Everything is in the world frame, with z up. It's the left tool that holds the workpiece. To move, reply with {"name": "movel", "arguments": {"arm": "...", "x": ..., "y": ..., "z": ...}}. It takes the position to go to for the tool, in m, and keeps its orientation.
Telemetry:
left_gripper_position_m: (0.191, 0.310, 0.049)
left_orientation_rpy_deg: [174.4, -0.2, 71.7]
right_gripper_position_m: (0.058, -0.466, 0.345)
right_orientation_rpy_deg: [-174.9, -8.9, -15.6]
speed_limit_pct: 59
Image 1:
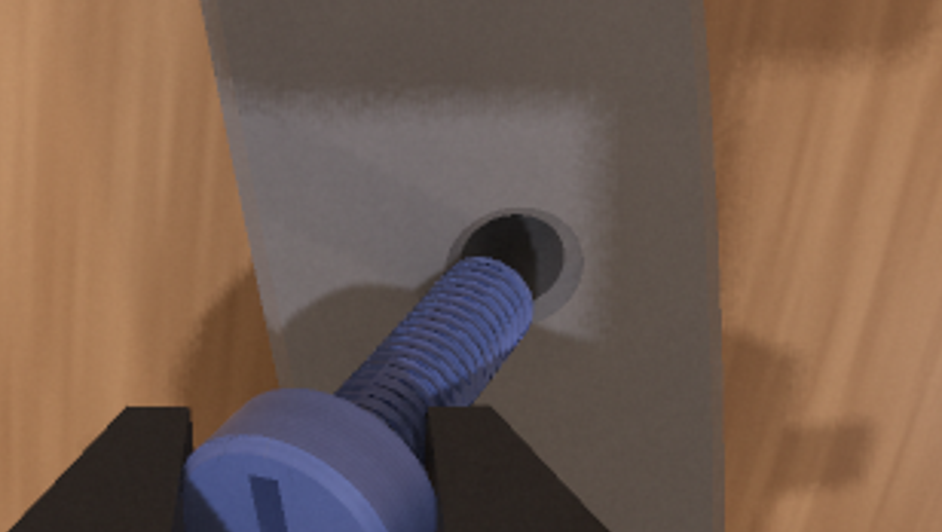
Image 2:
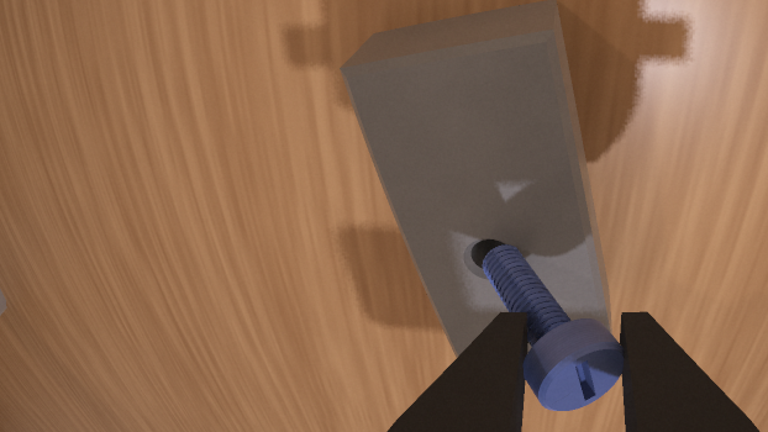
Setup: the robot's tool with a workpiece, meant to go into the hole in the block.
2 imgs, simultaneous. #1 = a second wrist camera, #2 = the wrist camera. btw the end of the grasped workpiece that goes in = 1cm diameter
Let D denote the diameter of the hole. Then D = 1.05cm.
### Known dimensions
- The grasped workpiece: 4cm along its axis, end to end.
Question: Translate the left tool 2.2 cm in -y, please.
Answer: {"name": "movel", "arguments": {"arm": "left", "x": 0.191, "y": 0.288, "z": 0.049}}

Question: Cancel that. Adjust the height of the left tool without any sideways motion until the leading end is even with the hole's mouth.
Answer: {"name": "movel", "arguments": {"arm": "left", "x": 0.191, "y": 0.310, "z": 0.047}}

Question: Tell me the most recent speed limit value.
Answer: 59%
